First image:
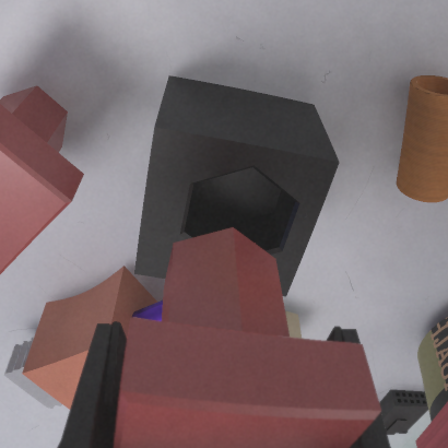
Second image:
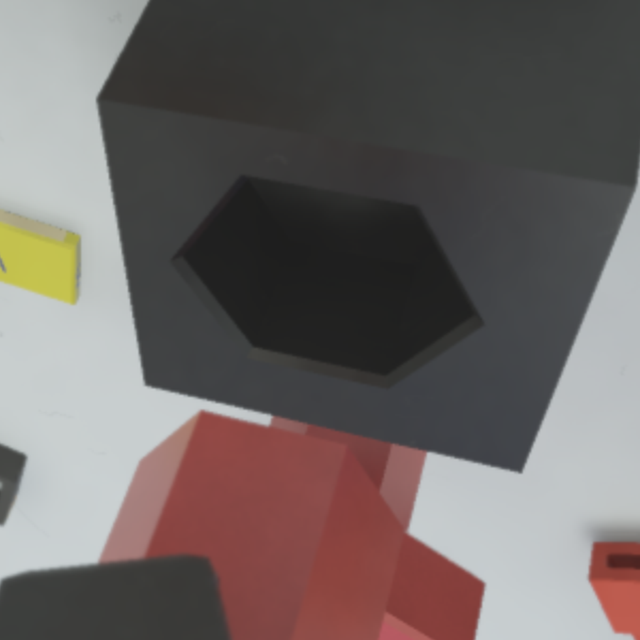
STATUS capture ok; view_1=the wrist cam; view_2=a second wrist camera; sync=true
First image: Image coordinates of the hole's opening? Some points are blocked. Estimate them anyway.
[238, 219]
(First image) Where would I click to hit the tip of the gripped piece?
[218, 273]
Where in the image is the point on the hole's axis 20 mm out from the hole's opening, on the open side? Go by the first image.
[241, 270]
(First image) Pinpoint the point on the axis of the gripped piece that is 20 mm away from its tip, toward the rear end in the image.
[221, 341]
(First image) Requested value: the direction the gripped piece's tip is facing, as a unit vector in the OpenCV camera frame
[-0.03, -0.60, 0.80]
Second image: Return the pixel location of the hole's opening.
[321, 291]
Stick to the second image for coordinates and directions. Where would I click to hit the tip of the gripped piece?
[268, 493]
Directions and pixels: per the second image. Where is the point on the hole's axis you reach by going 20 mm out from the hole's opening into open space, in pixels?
[268, 449]
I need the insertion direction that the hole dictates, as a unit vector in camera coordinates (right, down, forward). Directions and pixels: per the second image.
[0.32, -0.81, 0.49]
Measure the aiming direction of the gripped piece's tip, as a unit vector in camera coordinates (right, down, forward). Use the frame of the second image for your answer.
[0.32, -0.79, 0.52]
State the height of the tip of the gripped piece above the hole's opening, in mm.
21.7
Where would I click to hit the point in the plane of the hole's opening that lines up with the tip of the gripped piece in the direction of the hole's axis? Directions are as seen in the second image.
[323, 324]
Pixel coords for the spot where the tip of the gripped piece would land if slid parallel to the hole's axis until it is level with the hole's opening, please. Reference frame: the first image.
[218, 217]
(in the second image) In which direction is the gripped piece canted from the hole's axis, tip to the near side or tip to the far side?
Far side
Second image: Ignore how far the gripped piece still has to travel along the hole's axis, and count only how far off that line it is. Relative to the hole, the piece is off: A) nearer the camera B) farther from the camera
B
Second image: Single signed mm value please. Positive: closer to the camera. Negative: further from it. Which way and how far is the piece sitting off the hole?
-5.2
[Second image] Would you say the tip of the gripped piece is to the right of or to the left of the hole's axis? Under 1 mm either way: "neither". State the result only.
Right
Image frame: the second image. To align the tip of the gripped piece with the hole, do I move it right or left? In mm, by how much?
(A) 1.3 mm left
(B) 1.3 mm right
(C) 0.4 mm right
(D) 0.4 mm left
A
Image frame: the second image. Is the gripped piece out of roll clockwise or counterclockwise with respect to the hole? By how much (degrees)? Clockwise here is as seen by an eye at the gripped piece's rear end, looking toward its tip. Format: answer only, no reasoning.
1.4° clockwise
